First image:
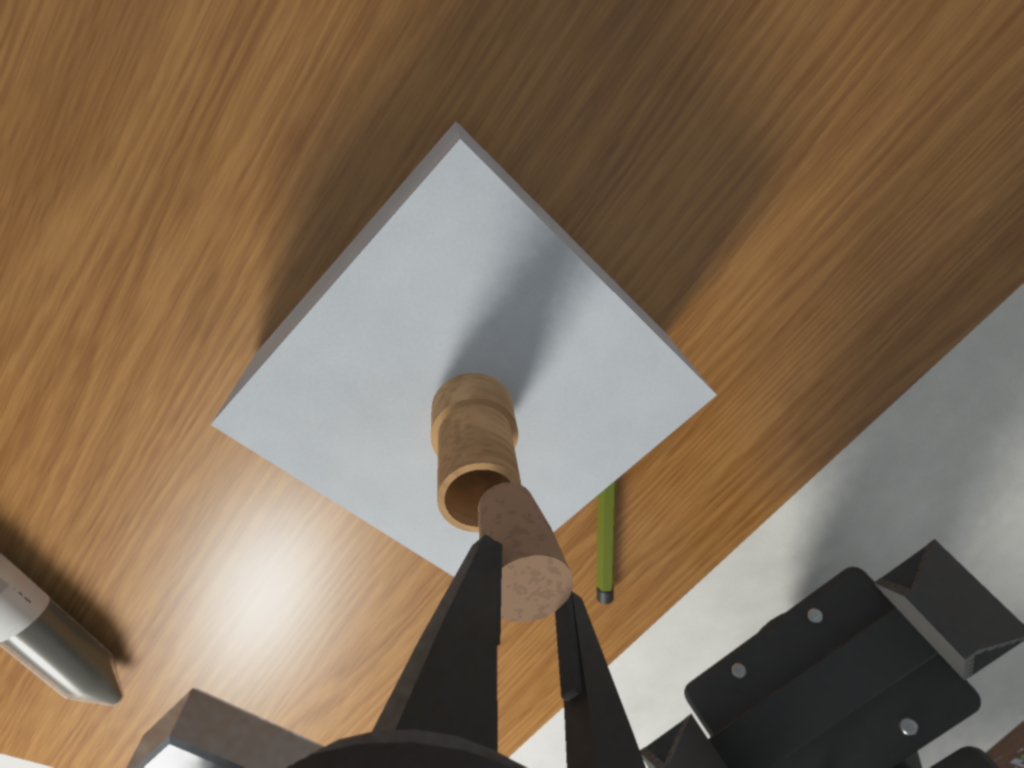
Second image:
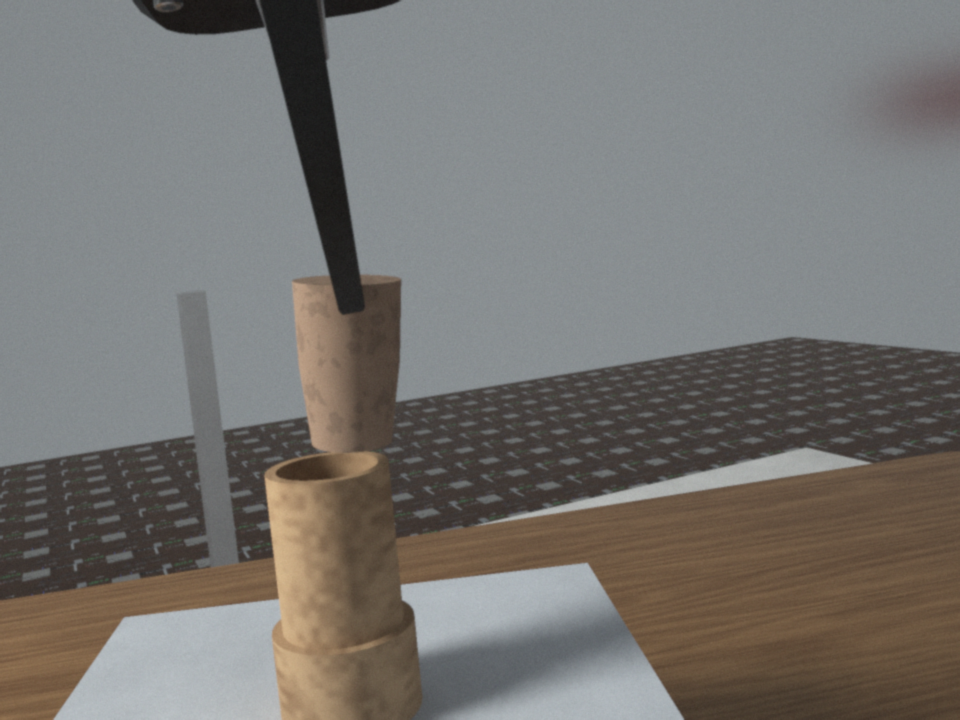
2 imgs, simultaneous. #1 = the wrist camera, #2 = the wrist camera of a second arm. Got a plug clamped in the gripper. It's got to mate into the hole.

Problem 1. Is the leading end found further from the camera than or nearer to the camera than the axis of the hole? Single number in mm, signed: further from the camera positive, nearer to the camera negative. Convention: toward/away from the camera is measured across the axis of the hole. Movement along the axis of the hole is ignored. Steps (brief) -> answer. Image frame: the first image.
The first image: leading end at (505, 505), hole at (480, 498)
The second image: leading end at (352, 441), hole at (327, 466)
Let g be the gap along the axis, d the offset away from the first image's camera, and s the offset to the right in the first image
s ≈ 6.1 mm
In the first image it looks 2.3 mm out along the axis: 0.62 g + 0.79 d - 0.02 s = 2.3
In the second image it looks 3.7 mm out along the axis: 0.97 g - 0.16 d - 0.17 s = 3.7
Solving: g = 4.8 mm, d = -0.7 mm
Answer: -0.7
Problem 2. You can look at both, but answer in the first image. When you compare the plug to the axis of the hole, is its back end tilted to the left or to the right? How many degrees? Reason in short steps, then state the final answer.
Leading end at (505, 505)
20 mm back along its center line: (522, 561)
If it were straight, that would be at (514, 563)
The difference has a component of 8.1 px to the right
At about 4.58 px/mm, that's 8.1 / 4.58 = 1.8 mm
Its back end leans asin(1.8 / 20) = 5° that way, so its leading end points to the left
Answer: 5 degrees right
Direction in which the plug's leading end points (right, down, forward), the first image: [-0.19, -0.45, 0.88]
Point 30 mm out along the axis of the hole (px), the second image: (309, 299)
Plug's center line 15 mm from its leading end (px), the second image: (349, 357)
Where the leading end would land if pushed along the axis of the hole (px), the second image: (354, 468)
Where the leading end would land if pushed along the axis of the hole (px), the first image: (504, 493)
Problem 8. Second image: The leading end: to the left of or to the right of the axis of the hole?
Right
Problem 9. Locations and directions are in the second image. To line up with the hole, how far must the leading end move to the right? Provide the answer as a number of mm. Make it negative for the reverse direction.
-4.8
